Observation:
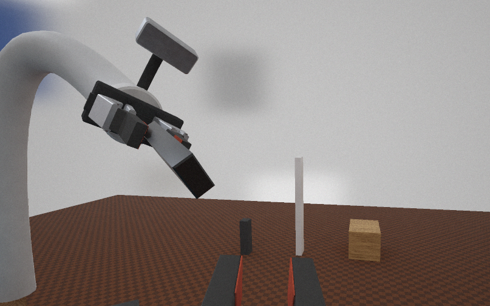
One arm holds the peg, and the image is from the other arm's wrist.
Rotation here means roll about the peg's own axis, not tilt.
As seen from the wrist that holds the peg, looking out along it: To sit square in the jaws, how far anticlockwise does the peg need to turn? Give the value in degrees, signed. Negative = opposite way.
-31

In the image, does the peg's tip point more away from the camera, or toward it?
Toward

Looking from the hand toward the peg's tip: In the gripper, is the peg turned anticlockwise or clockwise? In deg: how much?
Anticlockwise, 31 degrees
